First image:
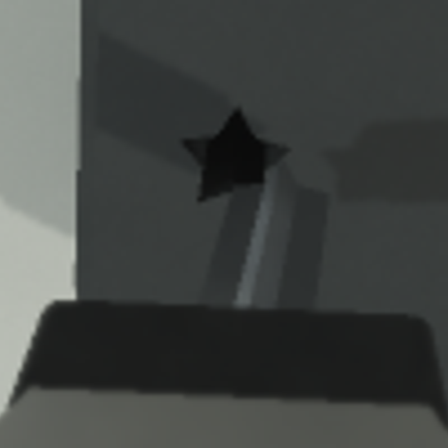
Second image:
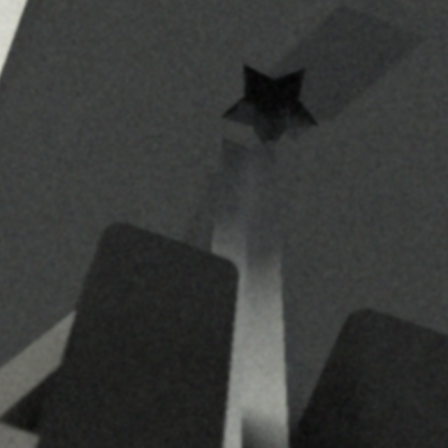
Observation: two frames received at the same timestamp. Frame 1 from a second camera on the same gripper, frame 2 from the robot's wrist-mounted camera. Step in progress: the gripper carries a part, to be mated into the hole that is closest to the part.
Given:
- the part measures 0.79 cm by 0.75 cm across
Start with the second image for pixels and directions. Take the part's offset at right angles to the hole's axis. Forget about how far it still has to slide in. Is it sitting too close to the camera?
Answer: No

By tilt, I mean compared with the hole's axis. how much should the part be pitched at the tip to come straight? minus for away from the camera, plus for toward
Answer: +4.0°

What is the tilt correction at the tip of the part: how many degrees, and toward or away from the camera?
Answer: 4.0° toward the camera

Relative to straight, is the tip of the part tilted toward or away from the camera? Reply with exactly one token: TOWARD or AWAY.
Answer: AWAY

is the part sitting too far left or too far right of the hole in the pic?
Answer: too far left
